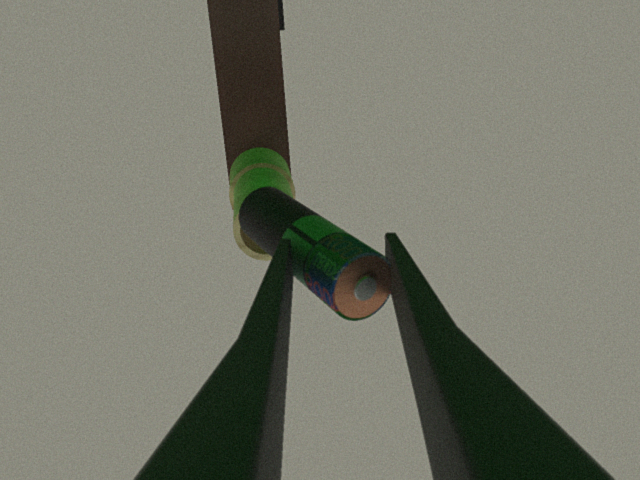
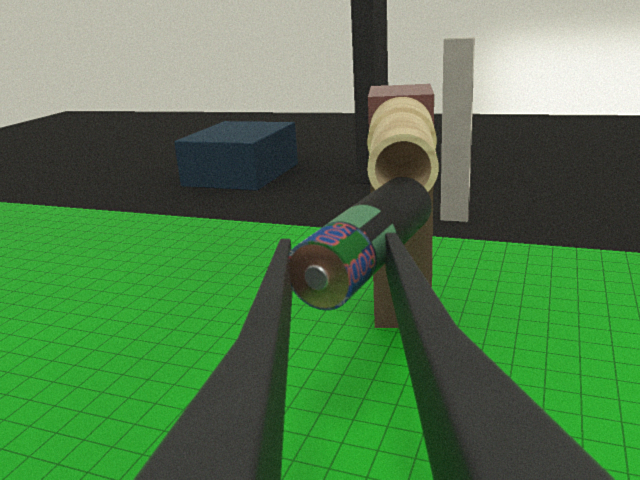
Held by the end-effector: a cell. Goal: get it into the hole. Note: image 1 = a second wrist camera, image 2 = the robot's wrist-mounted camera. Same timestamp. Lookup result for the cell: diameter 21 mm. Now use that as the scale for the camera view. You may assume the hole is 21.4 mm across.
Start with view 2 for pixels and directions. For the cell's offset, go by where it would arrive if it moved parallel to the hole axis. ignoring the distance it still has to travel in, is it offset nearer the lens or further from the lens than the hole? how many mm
further from the lens, 10.7 mm
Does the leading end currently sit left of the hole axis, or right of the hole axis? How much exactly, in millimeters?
0.2 mm right
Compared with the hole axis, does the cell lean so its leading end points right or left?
right
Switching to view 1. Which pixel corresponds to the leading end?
(264, 213)
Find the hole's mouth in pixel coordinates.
(267, 229)
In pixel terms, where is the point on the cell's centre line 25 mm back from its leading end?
(293, 235)
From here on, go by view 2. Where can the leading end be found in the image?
(404, 203)
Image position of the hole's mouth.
(402, 168)
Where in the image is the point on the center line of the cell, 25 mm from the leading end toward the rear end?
(379, 225)
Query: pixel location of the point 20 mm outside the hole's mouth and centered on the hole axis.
(403, 183)
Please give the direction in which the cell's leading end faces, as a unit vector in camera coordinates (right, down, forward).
[0.46, -0.34, 0.82]
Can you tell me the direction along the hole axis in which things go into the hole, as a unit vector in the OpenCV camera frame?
[0.12, -0.37, 0.92]
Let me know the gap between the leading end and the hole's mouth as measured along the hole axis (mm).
10.3
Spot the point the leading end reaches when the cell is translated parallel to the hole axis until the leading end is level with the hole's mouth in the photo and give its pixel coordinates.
(404, 195)
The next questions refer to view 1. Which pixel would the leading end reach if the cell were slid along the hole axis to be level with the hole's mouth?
(263, 204)
